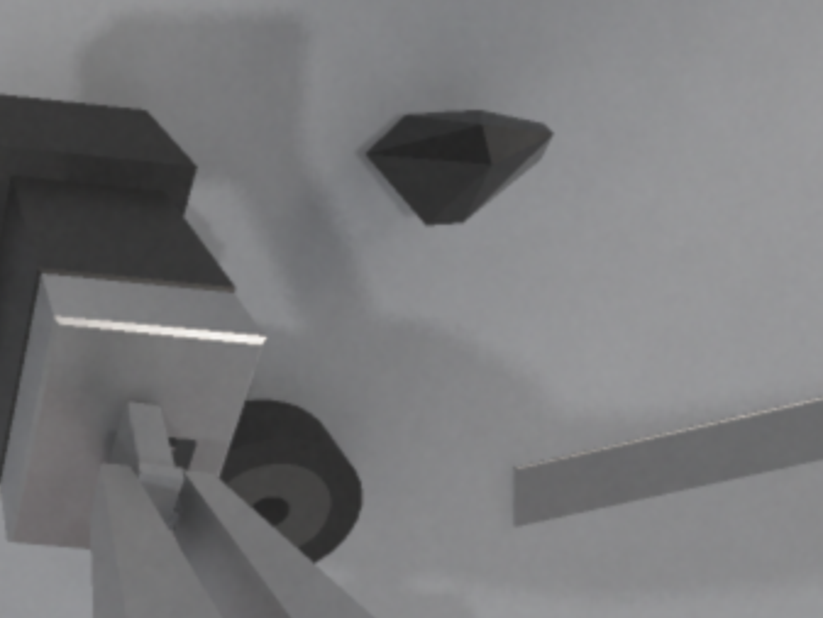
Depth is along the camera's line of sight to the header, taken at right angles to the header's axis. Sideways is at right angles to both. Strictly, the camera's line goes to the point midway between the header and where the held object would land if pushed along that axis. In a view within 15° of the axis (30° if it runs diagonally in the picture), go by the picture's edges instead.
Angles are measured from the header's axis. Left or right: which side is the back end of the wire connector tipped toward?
Left
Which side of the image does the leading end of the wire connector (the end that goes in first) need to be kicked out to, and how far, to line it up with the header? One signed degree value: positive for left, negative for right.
6°
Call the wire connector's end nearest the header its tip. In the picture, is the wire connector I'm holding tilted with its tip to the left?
No
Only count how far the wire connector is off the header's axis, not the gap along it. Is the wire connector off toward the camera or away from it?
toward
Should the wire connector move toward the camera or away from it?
away
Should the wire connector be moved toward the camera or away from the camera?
away from the camera
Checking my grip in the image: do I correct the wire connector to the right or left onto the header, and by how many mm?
Right, 3.0 mm
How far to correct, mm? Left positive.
-3.0 mm
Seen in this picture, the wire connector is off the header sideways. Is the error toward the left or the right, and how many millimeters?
Toward the left, 3.0 mm
